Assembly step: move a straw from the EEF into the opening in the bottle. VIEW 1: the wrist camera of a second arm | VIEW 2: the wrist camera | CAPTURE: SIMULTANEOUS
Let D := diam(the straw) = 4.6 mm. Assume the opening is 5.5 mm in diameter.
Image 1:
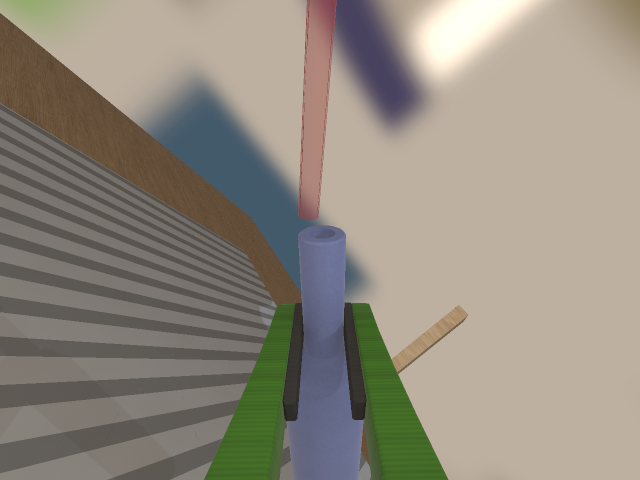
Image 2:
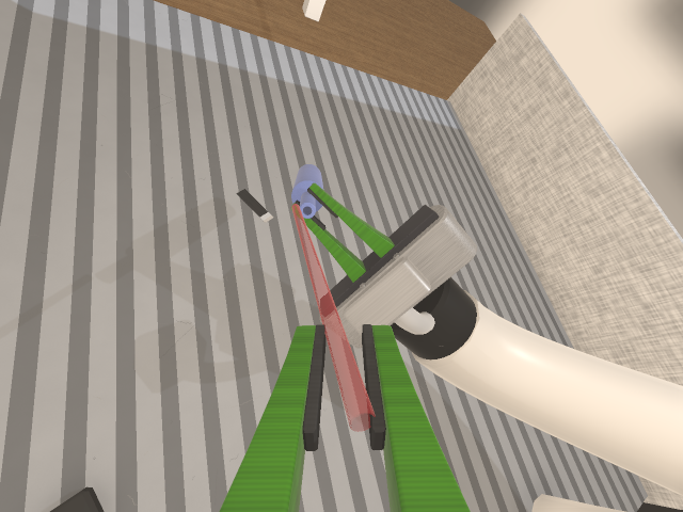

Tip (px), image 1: (308, 215)
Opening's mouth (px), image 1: (322, 233)
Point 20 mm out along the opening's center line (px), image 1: (320, 128)
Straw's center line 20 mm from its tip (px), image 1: (314, 118)
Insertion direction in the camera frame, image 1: [0.01, 0.90, 0.45]
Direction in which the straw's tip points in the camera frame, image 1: [-0.09, 0.85, 0.52]
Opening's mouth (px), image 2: (307, 210)
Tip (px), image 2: (295, 207)
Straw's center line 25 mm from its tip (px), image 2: (299, 219)
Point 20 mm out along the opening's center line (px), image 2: (306, 220)
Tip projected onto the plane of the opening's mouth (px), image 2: (295, 206)
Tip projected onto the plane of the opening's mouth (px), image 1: (308, 222)
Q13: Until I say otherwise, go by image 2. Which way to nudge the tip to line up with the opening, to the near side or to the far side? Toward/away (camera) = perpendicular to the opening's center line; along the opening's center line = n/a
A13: Far side
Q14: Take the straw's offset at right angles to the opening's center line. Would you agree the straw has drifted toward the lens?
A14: Yes
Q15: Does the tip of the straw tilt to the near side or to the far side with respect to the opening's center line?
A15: Far side
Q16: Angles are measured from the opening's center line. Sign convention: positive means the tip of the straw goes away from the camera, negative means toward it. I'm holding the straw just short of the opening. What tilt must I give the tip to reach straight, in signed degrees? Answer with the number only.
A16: -2
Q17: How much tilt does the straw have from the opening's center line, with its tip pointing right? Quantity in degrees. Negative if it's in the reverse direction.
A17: -7
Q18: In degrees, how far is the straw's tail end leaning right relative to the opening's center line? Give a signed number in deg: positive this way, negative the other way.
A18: 7
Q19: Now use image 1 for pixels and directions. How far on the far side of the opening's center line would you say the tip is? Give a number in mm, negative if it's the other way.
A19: 6.6
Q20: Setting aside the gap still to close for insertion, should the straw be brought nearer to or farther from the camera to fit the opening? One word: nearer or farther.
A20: nearer
